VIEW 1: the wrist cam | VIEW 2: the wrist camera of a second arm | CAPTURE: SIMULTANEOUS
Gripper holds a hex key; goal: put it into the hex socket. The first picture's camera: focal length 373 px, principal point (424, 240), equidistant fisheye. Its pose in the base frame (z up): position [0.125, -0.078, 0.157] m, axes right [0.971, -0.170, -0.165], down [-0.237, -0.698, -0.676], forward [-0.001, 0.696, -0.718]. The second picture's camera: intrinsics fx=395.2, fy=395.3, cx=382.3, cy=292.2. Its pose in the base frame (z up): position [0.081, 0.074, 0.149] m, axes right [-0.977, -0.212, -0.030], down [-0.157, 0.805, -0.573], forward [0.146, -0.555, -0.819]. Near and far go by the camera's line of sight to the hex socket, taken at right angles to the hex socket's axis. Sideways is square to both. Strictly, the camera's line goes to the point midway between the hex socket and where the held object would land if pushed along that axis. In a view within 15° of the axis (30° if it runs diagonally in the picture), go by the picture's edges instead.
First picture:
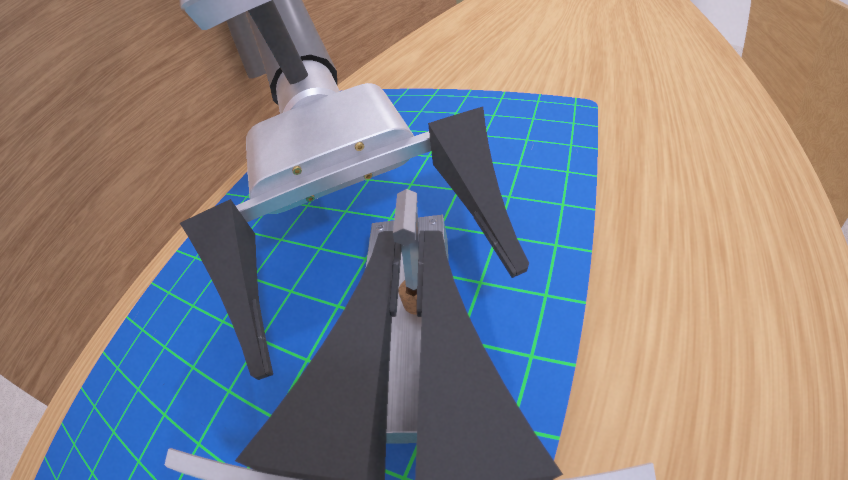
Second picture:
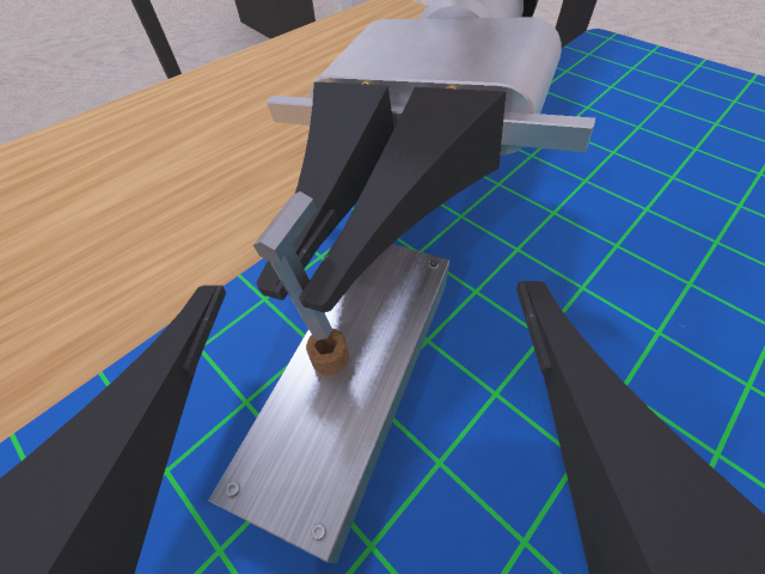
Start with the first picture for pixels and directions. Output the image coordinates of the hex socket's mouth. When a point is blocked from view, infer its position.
(413, 288)

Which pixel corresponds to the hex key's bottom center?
(414, 283)

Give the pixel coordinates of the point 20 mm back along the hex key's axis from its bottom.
(411, 250)

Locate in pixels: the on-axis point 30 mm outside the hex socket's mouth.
(398, 241)

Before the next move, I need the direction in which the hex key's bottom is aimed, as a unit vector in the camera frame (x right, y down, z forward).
[0.04, 0.69, 0.72]

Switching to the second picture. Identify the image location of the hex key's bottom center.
(322, 331)

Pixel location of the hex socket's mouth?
(325, 344)

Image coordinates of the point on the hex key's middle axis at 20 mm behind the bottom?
(303, 295)

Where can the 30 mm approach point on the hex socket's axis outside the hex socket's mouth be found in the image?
(309, 293)

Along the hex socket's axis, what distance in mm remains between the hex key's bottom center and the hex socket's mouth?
5.6 mm

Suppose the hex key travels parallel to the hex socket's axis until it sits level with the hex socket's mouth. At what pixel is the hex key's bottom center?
(324, 339)

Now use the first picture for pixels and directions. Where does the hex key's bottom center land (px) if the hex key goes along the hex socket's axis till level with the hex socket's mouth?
(416, 291)

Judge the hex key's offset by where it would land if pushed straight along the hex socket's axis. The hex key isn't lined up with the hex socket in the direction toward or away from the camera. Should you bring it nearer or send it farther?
Farther

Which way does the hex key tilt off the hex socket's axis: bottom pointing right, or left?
Left

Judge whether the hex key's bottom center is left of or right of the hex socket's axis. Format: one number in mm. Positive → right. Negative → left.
0.8

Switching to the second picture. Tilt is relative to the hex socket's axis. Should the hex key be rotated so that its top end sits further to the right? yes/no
yes

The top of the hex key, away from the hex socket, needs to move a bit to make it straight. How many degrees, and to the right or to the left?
5.8° to the right
